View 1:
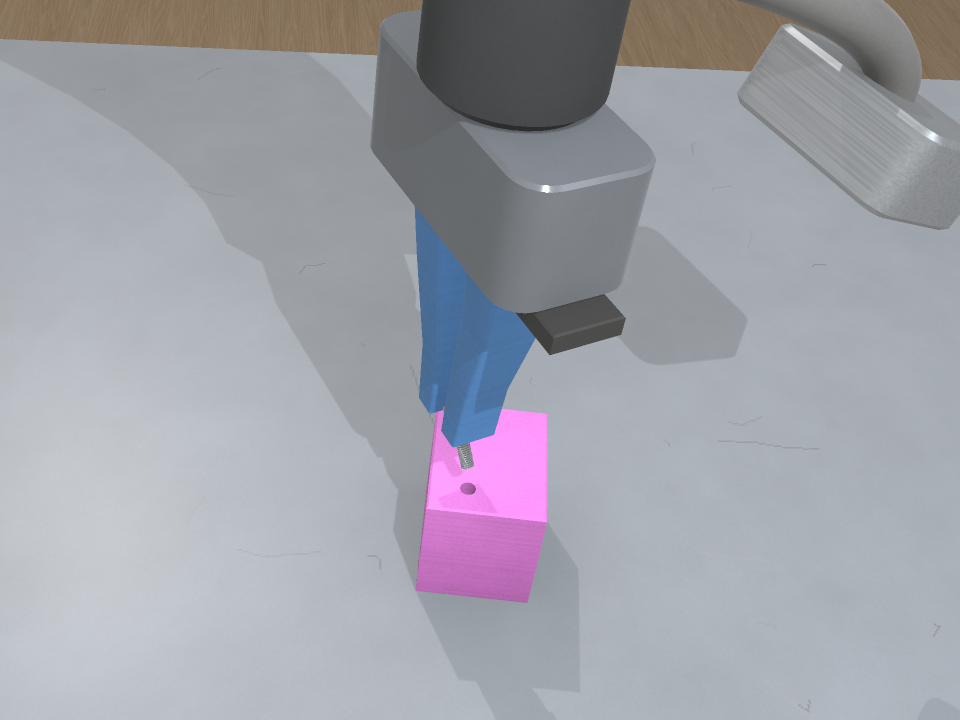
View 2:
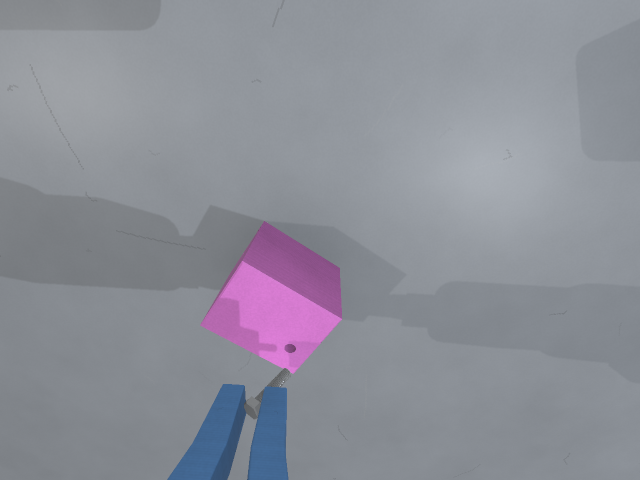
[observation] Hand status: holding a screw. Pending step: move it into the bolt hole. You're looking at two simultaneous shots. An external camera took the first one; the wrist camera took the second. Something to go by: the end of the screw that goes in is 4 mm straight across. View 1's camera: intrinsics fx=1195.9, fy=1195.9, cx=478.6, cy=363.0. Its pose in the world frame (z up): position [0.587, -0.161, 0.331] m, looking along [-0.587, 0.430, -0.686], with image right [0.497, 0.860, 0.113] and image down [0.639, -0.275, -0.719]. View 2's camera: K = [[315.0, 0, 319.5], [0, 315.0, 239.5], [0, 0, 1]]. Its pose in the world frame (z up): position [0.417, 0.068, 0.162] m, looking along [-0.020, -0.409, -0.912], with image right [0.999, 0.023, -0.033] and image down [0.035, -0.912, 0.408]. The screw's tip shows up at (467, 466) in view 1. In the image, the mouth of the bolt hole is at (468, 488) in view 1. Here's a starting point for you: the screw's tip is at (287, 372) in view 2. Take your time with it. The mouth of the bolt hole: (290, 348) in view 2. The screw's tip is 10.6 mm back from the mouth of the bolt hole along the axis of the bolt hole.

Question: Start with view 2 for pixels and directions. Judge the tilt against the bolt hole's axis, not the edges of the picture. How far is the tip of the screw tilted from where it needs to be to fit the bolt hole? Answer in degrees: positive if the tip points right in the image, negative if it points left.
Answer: +31°
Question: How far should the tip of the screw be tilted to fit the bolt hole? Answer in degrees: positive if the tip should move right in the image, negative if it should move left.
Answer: -31°
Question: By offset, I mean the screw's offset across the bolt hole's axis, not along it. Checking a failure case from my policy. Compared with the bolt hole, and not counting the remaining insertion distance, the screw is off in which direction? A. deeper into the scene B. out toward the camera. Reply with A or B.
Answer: A
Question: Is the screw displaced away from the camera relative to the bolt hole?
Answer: Yes
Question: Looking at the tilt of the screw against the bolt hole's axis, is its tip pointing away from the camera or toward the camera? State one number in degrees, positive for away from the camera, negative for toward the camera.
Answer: -7
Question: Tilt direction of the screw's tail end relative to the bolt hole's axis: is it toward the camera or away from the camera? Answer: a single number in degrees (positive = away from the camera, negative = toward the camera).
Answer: 7
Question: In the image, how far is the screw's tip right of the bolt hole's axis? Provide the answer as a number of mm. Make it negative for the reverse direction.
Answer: 0
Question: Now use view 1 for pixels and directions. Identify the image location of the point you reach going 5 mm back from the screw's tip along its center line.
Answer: (464, 450)
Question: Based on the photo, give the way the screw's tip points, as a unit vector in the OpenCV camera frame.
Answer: [0.19, 0.94, 0.28]
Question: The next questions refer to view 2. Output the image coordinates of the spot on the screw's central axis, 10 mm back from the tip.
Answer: (269, 391)
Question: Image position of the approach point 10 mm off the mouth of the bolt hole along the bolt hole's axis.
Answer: (286, 367)
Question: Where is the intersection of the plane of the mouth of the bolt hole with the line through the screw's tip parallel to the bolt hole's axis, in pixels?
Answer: (290, 351)
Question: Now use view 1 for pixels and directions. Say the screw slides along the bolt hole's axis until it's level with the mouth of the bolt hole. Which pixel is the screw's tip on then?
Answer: (463, 490)
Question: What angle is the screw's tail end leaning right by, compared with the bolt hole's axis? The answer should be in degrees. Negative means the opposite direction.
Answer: -20
